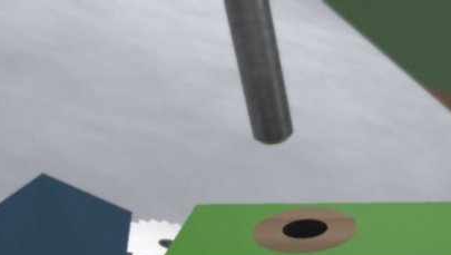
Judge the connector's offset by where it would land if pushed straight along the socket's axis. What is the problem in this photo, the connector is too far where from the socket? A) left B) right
A

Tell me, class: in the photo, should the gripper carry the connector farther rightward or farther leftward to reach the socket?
It should carry it farther rightward.

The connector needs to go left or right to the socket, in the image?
Right

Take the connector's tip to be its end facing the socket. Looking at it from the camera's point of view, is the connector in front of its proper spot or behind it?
behind

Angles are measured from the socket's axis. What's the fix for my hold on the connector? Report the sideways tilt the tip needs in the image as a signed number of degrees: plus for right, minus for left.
-5°

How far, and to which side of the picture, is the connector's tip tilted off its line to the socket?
5° to the right

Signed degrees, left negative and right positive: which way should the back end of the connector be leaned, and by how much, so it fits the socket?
+5°

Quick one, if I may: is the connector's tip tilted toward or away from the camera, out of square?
Away

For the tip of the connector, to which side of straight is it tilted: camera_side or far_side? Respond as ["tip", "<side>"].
["tip", "far_side"]
